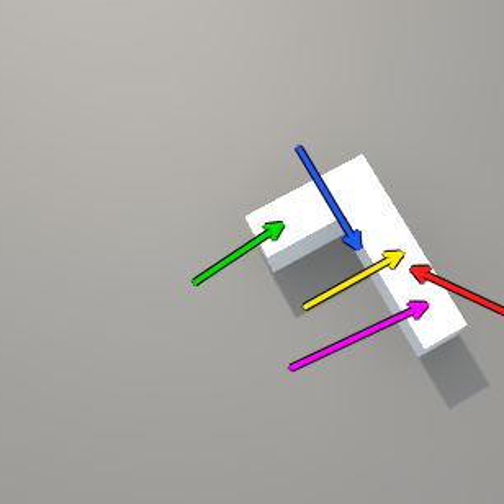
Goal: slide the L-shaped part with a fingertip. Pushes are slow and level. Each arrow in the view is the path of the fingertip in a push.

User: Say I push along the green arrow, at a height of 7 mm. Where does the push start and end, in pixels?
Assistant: From (195, 281) to (280, 225)

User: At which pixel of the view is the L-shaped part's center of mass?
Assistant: (362, 247)

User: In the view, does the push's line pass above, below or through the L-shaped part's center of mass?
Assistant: Above it

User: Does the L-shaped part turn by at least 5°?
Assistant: Yes.
